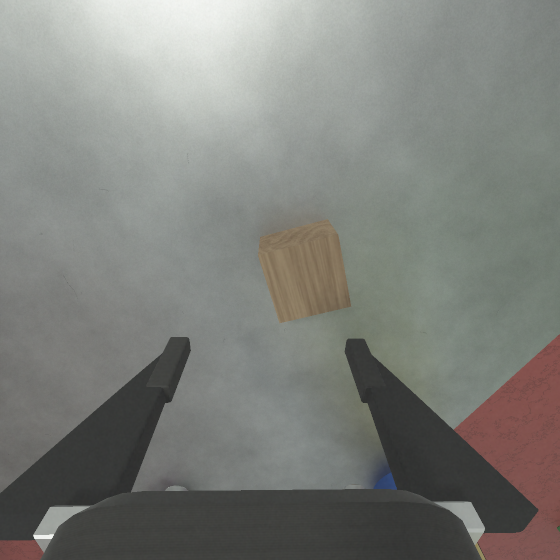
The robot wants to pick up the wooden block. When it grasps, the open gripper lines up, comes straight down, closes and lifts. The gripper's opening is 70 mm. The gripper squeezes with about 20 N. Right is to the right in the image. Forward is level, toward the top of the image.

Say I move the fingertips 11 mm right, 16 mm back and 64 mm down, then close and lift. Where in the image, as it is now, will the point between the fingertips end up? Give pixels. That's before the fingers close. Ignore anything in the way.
(285, 303)

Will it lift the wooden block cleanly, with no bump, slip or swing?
No.
